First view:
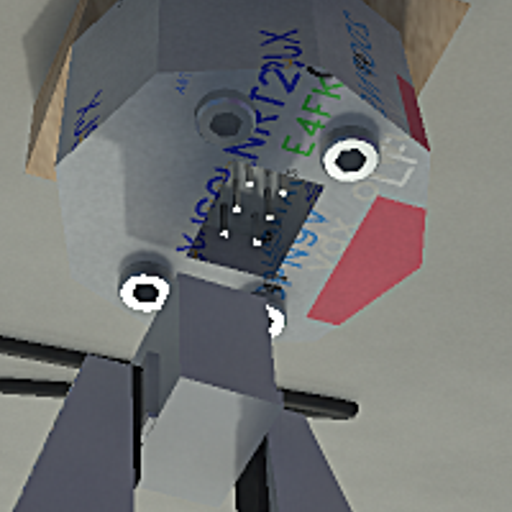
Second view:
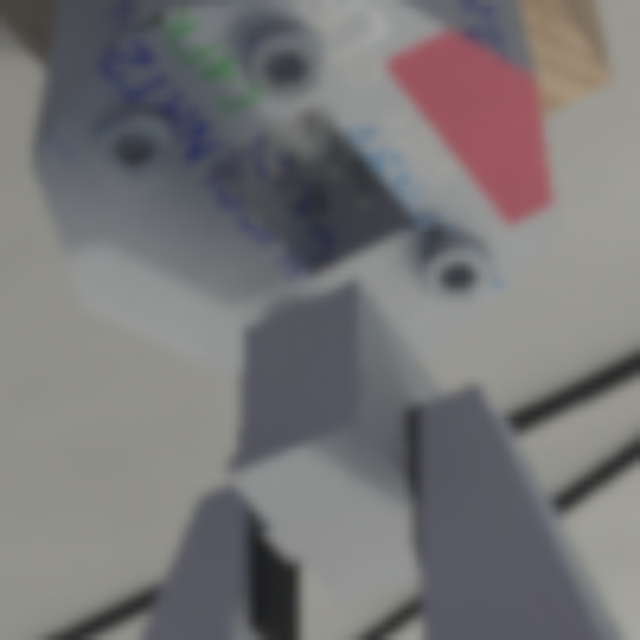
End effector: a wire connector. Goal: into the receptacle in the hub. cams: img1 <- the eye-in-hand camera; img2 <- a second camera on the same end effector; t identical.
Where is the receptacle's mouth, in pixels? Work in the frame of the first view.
(254, 222)
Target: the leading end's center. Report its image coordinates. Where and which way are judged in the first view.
(196, 330)
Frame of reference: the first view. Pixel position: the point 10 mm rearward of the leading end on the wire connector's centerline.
(198, 395)
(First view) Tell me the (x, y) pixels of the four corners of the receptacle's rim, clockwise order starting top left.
(233, 159), (325, 185), (273, 279), (186, 256)
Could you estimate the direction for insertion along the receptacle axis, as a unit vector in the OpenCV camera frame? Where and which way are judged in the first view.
[0.02, -0.57, 0.82]
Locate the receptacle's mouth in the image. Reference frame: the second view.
(315, 193)
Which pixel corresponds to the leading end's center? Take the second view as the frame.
(346, 360)
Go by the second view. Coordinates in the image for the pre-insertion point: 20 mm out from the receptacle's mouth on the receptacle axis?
(322, 366)
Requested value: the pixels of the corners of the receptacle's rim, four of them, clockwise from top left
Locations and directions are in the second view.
(207, 162), (320, 102), (420, 223), (310, 277)
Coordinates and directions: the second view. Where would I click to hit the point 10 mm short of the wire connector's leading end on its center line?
(348, 449)
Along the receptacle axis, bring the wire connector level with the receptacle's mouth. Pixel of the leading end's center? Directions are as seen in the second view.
(342, 281)
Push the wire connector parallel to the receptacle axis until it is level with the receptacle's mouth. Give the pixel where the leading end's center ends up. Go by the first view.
(196, 272)
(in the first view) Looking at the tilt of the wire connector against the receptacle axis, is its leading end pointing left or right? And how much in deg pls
1.1 deg left
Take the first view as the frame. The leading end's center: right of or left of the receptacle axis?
Left
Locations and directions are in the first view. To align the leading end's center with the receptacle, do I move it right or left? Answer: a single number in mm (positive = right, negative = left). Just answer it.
+7.2
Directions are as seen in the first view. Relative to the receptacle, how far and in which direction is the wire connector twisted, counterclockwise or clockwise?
It's twisted 2.4° clockwise.
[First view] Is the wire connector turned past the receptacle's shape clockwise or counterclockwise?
clockwise
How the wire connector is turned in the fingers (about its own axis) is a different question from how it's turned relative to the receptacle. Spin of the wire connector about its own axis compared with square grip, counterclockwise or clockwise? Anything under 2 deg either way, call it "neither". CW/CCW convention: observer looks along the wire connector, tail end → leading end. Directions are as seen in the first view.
neither
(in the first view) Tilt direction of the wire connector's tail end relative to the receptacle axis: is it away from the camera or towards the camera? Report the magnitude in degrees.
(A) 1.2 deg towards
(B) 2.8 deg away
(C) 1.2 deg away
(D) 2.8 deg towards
D
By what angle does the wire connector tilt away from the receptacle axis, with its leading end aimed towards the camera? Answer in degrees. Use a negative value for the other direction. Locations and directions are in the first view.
-2.8
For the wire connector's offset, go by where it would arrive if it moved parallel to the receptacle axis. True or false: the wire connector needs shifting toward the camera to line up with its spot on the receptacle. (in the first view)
True
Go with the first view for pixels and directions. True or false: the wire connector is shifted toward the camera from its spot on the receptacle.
False
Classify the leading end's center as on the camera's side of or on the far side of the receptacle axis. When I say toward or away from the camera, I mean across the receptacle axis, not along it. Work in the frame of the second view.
Far side
